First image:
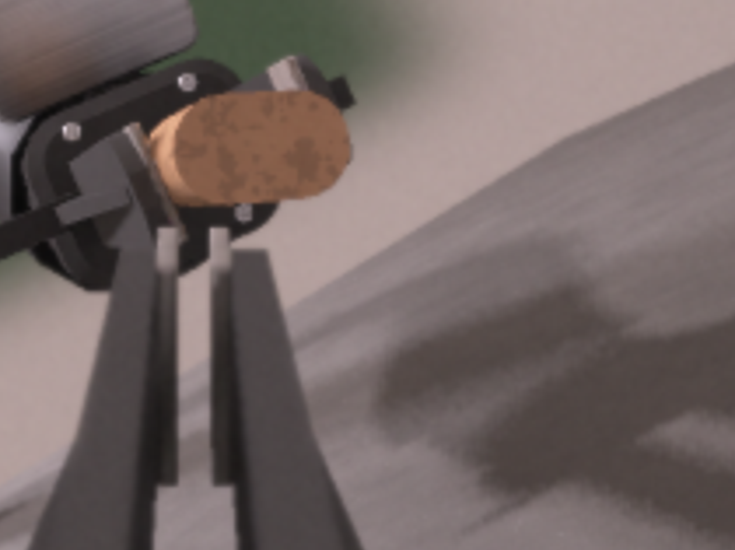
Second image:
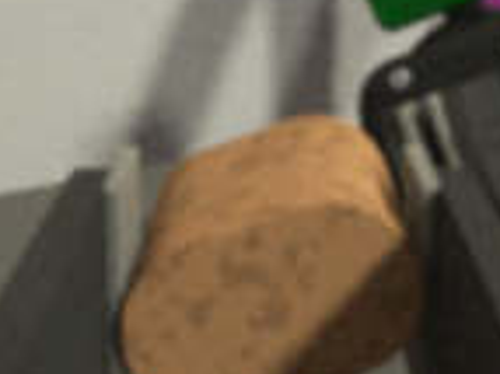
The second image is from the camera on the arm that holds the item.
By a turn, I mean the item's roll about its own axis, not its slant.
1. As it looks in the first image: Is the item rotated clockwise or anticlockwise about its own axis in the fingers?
Clockwise

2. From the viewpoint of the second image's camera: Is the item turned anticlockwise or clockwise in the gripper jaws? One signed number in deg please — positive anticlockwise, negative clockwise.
20

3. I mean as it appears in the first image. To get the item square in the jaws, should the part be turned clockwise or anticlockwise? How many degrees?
20° anticlockwise

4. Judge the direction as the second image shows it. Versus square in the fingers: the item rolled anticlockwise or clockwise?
Anticlockwise
